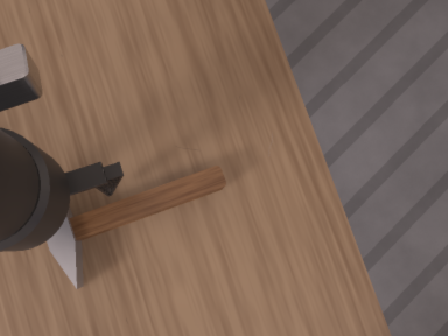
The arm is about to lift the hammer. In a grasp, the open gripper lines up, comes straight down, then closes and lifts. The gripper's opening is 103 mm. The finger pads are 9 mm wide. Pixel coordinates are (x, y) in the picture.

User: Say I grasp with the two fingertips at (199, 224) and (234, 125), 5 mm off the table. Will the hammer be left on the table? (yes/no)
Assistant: yes
